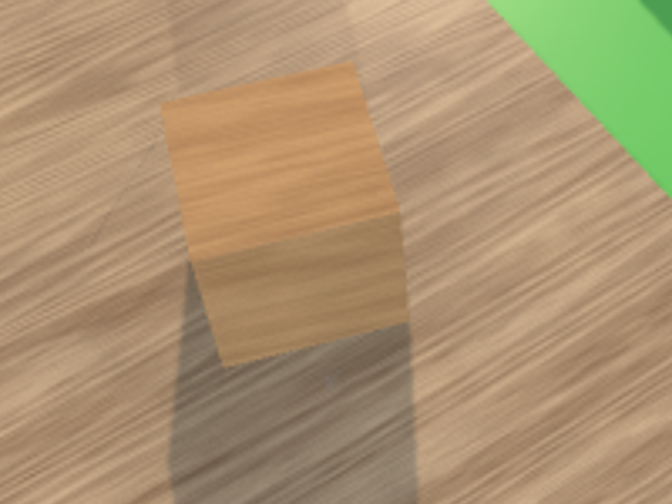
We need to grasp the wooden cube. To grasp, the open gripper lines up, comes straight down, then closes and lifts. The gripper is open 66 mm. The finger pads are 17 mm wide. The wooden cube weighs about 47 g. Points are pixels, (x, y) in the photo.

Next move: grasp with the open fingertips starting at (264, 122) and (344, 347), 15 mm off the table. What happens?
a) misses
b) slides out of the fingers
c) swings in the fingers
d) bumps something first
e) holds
e
